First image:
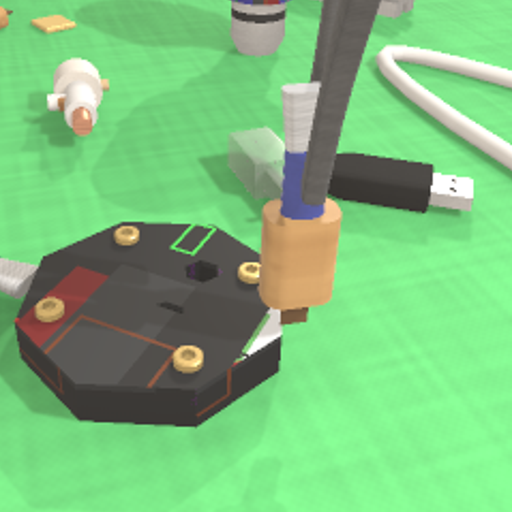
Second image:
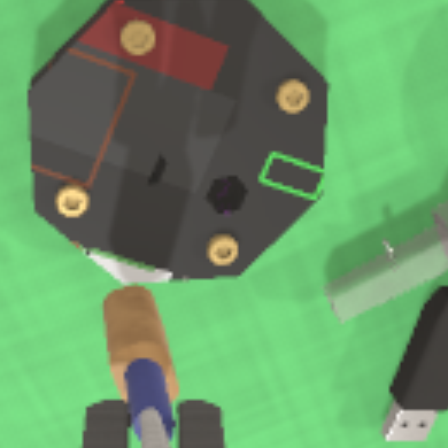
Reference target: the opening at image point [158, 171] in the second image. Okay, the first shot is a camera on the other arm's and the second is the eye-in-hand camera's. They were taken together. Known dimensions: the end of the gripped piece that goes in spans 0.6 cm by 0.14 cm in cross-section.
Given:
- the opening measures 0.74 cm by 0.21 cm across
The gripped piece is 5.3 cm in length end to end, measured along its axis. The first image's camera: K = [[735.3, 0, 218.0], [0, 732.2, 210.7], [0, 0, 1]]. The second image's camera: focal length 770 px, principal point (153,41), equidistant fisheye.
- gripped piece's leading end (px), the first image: (292,321)
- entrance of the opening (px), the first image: (172,307)
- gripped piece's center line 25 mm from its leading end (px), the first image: (301,222)
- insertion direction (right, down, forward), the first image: [-0.01, 0.84, 0.54]
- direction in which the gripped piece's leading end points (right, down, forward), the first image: [-0.01, 0.85, 0.53]
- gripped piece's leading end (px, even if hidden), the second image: (129,298)
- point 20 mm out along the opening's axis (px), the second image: (171,212)
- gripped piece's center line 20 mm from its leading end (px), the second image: (140,353)
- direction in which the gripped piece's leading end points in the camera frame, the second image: [-0.12, -0.19, 0.97]
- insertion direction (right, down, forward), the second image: [-0.10, -0.19, 0.98]
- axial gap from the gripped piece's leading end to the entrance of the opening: 2.7 mm
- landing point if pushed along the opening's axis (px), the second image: (128,292)
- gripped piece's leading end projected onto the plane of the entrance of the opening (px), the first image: (291,331)
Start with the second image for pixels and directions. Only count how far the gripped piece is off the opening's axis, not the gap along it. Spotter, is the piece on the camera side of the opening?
No
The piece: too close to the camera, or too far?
Too far
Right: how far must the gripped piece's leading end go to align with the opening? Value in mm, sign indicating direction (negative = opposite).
10.7
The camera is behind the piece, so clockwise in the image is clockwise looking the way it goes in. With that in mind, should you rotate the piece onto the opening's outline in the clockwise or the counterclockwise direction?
Rotate it in the clockwise direction.
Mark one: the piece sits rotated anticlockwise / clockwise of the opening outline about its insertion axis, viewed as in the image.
anticlockwise
